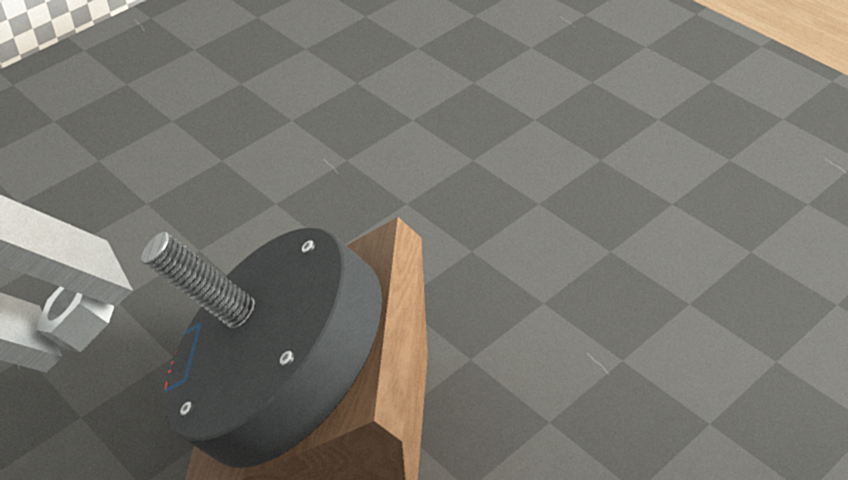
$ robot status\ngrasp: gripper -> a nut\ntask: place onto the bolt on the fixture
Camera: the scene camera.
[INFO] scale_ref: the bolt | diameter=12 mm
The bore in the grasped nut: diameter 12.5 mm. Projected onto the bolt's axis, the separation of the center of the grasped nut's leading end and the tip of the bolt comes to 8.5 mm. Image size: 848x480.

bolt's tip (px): [153, 246]

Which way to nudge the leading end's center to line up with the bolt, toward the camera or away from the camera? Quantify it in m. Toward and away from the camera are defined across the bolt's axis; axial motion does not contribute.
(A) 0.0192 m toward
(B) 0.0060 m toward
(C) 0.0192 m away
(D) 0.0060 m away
C

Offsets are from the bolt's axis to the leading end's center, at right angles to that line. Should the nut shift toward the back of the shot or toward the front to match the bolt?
Toward the back
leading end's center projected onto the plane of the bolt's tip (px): [116, 337]
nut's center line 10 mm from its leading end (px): [63, 301]
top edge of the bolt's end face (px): [165, 231]
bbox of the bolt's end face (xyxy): [140, 231, 167, 262]
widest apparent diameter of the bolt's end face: 39 px
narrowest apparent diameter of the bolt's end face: 14 px
